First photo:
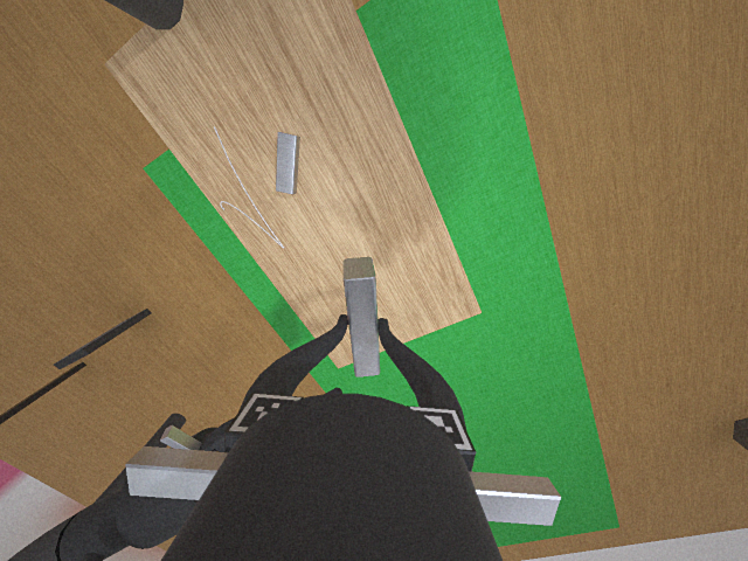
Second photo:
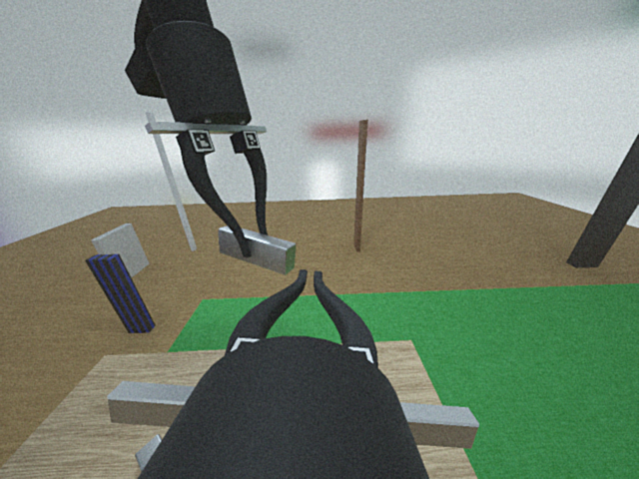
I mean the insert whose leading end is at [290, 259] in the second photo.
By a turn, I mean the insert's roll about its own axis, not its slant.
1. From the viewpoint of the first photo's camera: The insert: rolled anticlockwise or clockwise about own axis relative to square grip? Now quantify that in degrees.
Anticlockwise, 7°
